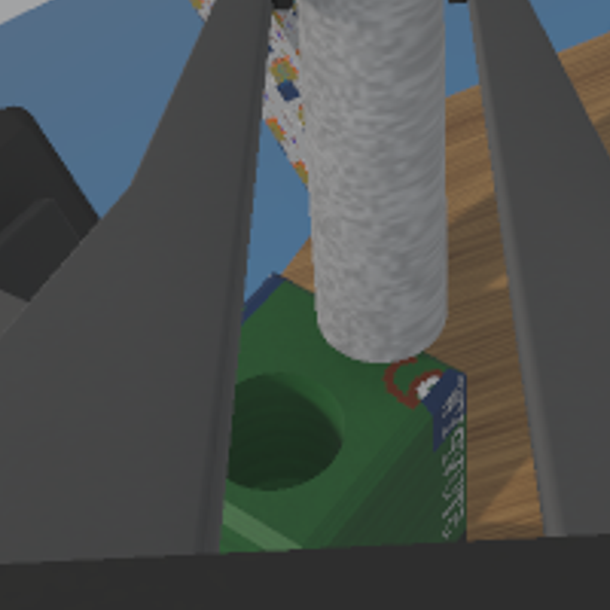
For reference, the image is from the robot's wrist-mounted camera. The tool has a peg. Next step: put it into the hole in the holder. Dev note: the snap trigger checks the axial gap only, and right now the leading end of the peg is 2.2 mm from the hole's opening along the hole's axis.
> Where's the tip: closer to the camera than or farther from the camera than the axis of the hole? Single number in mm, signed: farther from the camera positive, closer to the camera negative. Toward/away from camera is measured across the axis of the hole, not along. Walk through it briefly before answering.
Tip at (382, 322), hole at (274, 430)
Gap along the axis ≈ 2.2 mm
Pushed straight in, it lands at (382, 336)
Its miss has a component of 84.5 px farther from the camera
Scale that way ≈ 7.49 px/mm
Offset = 84.5 / 7.49 = 11.3 mm
Final answer: 11.3

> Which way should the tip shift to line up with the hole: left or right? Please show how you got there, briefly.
Tip at (382, 322), hole at (274, 430)
Gap along the axis ≈ 2.2 mm
Pushed straight in, it lands at (382, 336)
Its miss has a component of 114.1 px right
Scale that way ≈ 9.3 px/mm
Offset = 114.1 / 9.3 = 12.3 mm
Final answer: Left
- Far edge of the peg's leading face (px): (379, 287)
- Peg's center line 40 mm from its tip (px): (372, 52)
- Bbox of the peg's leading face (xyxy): [335, 286, 428, 360]
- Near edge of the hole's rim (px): (276, 490)
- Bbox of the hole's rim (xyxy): [203, 372, 345, 490]
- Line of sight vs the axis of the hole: 38 degrees
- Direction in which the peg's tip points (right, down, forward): [0.00, 0.81, 0.58]
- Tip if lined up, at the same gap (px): (273, 416)
